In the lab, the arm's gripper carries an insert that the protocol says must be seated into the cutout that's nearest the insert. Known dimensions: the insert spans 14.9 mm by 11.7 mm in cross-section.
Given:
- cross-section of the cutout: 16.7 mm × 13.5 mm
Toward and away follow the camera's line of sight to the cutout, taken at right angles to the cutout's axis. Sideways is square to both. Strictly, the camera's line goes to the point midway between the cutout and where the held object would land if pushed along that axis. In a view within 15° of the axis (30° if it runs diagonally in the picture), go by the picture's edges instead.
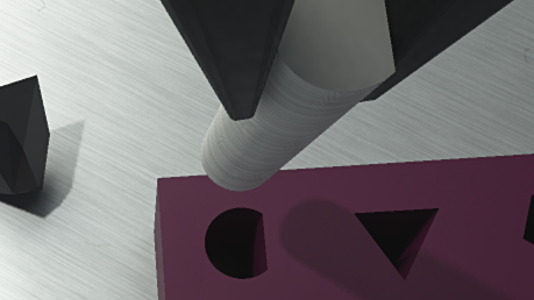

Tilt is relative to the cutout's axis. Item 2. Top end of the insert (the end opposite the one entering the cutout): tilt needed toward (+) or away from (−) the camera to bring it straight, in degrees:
-10°
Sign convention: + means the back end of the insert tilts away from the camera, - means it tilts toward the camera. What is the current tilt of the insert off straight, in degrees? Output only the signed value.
-10
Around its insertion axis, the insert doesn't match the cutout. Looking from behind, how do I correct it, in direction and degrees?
Clockwise by 5°
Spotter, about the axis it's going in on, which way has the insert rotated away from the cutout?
Counterclockwise
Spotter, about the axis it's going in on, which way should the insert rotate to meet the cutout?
Clockwise
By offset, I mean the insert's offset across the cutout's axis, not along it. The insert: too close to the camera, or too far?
Too far
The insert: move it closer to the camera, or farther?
Closer
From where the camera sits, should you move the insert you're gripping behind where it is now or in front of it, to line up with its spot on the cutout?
In front
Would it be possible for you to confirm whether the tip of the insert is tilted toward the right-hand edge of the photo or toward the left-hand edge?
It is tilted toward the left-hand edge.
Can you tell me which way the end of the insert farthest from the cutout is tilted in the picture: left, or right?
Right
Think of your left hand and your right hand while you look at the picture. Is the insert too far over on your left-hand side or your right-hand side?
It's too far over on the left-hand side.
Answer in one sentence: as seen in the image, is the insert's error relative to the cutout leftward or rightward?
Its error is leftward.
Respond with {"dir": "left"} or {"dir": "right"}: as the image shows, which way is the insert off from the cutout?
{"dir": "left"}
